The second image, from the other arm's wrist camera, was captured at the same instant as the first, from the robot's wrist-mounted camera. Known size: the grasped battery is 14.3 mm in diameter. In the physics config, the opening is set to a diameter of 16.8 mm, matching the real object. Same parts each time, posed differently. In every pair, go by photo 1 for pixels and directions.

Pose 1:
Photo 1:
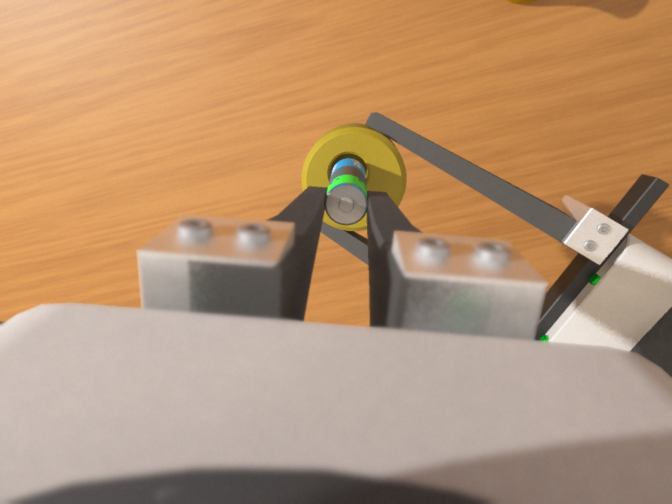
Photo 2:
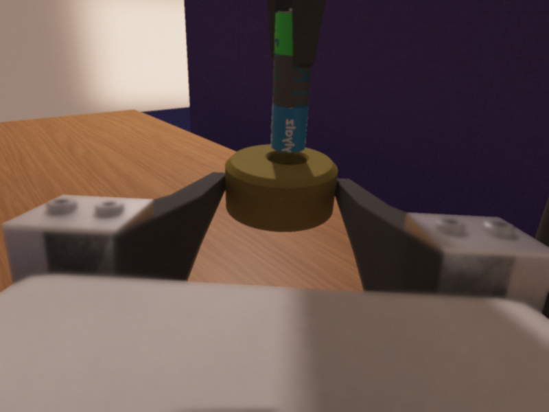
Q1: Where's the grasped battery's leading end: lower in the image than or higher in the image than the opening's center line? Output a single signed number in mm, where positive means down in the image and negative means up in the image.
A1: 0.0
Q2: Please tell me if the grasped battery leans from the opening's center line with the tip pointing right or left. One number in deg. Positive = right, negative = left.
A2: 0.0
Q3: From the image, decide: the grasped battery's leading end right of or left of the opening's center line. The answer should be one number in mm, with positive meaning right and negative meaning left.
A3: 0.0
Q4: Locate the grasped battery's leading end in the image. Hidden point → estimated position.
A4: (348, 175)
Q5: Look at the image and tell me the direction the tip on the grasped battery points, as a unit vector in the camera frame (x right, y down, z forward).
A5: [0.04, -0.35, 0.94]

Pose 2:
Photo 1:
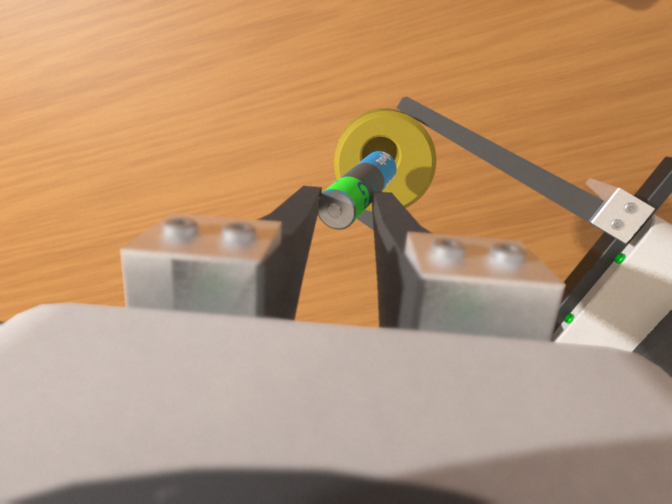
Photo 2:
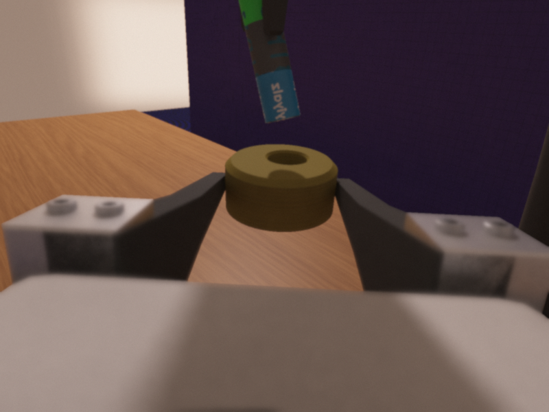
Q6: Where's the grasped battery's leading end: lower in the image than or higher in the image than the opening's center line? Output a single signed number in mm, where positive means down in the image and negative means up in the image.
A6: 2.5
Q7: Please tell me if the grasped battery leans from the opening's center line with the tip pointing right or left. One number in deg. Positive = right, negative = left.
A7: 19.6
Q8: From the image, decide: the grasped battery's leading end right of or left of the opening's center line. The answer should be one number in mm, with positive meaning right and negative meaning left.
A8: -0.8
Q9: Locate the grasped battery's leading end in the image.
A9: (380, 167)
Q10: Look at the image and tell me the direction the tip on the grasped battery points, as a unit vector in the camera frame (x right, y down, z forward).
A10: [0.37, -0.43, 0.82]

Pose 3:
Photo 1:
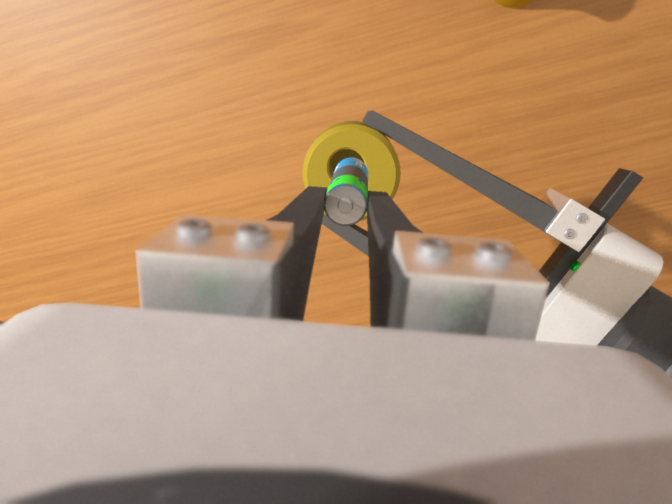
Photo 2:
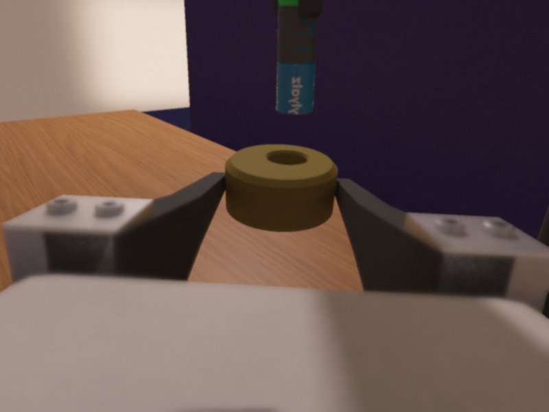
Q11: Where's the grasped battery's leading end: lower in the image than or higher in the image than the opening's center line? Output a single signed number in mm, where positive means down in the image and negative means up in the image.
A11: -0.6
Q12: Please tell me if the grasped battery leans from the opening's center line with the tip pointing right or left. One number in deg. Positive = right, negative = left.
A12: 1.7
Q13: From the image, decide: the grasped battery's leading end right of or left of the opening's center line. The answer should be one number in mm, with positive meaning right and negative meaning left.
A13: 2.4
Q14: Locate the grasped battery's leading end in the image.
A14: (351, 174)
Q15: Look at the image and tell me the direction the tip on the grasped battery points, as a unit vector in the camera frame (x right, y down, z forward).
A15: [0.07, -0.36, 0.93]
